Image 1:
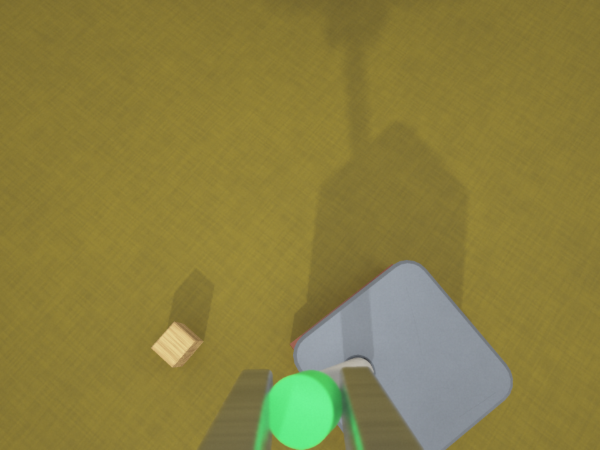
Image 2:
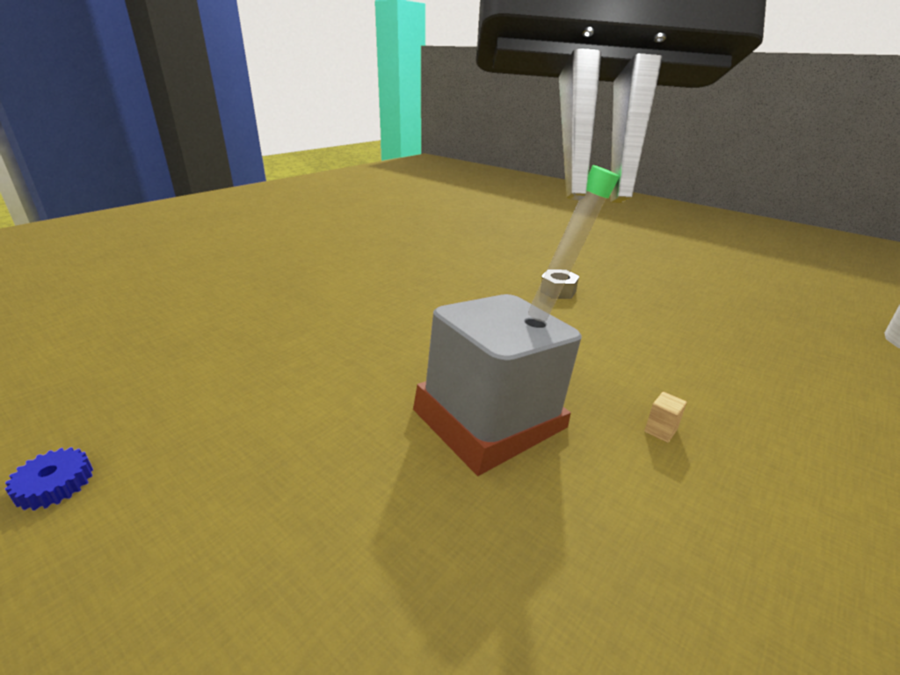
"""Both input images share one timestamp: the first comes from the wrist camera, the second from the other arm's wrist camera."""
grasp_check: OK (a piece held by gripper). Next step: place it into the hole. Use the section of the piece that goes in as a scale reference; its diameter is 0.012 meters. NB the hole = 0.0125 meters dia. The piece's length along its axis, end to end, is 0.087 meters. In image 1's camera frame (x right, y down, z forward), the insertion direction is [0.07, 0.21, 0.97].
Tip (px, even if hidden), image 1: (358, 373)
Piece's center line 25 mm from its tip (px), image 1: (348, 379)
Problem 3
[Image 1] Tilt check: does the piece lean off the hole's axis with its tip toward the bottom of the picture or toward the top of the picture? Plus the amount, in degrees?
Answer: 1° down
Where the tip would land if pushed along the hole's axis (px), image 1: (358, 372)
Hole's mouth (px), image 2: (535, 322)
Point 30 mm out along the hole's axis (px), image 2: (545, 274)
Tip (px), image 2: (536, 316)
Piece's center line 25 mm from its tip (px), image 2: (554, 279)
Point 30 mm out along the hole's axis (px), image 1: (365, 382)
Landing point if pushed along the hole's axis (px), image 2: (535, 322)
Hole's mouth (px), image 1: (358, 372)
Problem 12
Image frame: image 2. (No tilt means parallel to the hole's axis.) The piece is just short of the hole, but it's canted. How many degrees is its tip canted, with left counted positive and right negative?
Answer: +12°
